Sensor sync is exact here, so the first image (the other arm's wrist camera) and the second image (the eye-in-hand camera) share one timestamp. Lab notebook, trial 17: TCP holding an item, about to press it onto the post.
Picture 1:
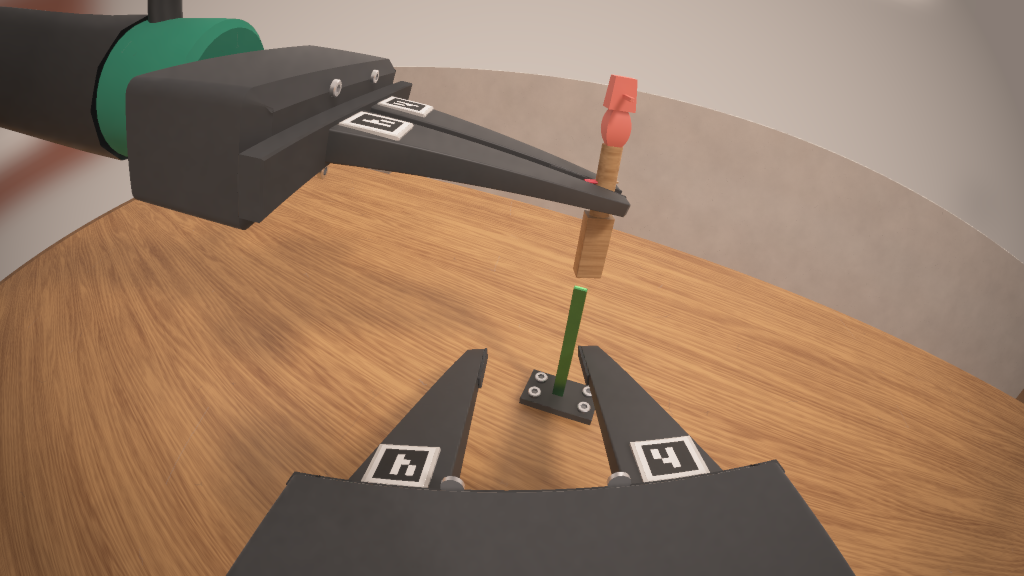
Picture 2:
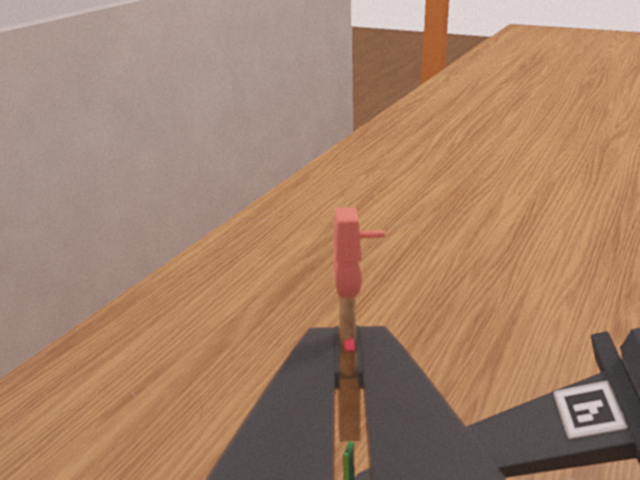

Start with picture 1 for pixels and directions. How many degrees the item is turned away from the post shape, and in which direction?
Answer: 26° counterclockwise
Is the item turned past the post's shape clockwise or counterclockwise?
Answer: counterclockwise
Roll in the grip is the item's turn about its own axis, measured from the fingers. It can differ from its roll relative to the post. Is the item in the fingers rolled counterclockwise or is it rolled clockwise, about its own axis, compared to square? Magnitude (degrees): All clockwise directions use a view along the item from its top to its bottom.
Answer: 4° counterclockwise
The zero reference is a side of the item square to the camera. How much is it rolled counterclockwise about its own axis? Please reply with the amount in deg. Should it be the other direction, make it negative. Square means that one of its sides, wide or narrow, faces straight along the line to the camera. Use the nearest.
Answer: 21
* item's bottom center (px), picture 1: (586, 273)
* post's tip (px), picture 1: (580, 287)
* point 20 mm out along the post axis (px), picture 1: (589, 241)
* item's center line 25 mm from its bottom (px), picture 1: (599, 212)
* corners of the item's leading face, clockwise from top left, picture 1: (572, 268), (596, 269), (601, 278), (576, 278)
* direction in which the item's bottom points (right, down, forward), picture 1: [-0.08, 0.80, 0.59]
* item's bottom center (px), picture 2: (348, 428)
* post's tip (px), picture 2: (348, 447)
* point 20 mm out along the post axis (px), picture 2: (347, 398)
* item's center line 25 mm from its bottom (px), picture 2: (347, 364)
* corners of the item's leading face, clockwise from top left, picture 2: (336, 417), (356, 415), (360, 441), (339, 442)
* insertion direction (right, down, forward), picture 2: [0.04, 0.86, 0.51]
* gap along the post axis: 6.4 mm
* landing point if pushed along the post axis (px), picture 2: (348, 443)
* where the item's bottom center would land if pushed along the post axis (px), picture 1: (583, 287)
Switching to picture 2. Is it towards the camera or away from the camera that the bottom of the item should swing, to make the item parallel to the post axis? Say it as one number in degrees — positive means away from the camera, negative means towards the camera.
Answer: 1
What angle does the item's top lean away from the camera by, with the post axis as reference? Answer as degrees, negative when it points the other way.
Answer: 1
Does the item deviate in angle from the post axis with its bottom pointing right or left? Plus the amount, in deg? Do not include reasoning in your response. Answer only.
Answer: 1° left
